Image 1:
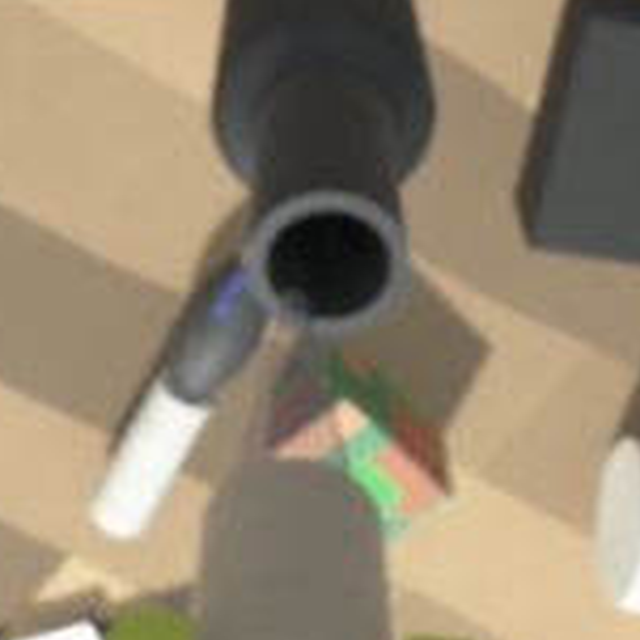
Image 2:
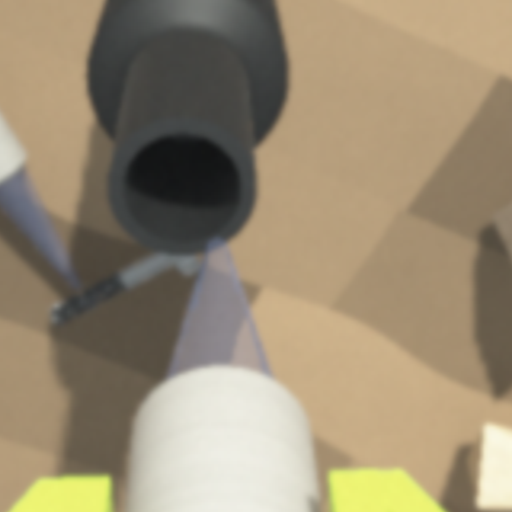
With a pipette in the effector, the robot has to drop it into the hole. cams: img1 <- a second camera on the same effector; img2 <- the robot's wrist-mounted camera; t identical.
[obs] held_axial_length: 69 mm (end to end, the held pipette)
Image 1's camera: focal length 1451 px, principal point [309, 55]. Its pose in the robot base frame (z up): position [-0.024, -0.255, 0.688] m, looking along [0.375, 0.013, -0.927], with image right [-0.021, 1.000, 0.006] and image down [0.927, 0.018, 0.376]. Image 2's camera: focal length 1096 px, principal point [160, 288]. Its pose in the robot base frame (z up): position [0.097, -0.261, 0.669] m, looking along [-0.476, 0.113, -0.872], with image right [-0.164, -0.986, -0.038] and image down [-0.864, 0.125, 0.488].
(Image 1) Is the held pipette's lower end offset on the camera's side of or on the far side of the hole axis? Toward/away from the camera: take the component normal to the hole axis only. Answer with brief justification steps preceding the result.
Image 1: tip at [294, 300], hole at [328, 265]
Image 2: tip at [217, 248], hole at [182, 189]
Let g be the gap along the axis, d the offset away from image 1's camera, and s the offset to the right in image 1
s ≈ -3.4 mm
In image 1 it looks 3.0 mm out along the axis: 0.51 g + 0.86 d + 0.02 s = 3.0
In image 2 it looks 5.7 mm out along the axis: 0.41 g - 0.89 d + 0.21 s = 5.7
Solving: g = 10.2 mm, d = -2.5 mm
Final answer: camera's side

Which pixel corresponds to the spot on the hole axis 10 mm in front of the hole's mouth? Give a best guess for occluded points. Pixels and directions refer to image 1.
[330, 320]

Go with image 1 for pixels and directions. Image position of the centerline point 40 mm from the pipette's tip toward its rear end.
[291, 616]

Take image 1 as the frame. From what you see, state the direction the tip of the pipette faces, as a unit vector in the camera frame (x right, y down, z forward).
[-0.01, -0.38, 0.93]

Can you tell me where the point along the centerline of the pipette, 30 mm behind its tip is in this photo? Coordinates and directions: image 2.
[220, 427]

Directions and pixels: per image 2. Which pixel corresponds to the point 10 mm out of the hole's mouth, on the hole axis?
[180, 230]

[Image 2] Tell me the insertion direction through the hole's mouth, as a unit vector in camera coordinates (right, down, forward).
[0.04, -0.49, 0.87]

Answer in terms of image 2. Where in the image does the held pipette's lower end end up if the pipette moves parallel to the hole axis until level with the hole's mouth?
[216, 204]

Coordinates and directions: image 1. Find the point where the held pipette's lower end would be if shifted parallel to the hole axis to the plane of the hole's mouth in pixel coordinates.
[294, 244]
